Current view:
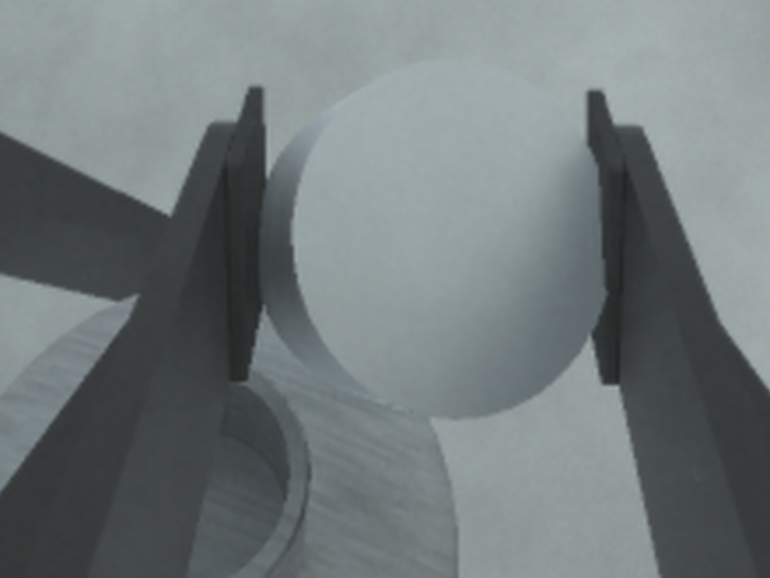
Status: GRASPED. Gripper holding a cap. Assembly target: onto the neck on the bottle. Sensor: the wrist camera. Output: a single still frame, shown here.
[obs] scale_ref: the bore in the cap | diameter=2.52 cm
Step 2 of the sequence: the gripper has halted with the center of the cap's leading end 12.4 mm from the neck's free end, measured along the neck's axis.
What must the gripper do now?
Tilt the cap's back end 11° left and 22° farther from the camera, pivoting on its leading end. Move the cap 18.8 mm left and 18.7 mm closer to the camera. Then push it straight on.

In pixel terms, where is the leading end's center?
(395, 239)

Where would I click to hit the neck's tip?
(192, 475)

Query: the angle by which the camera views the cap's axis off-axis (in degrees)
15°

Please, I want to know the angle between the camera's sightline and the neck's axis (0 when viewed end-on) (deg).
16°

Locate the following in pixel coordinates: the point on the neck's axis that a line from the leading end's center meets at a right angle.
(187, 433)

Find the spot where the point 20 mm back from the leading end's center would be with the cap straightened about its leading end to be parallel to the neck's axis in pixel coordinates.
(412, 142)
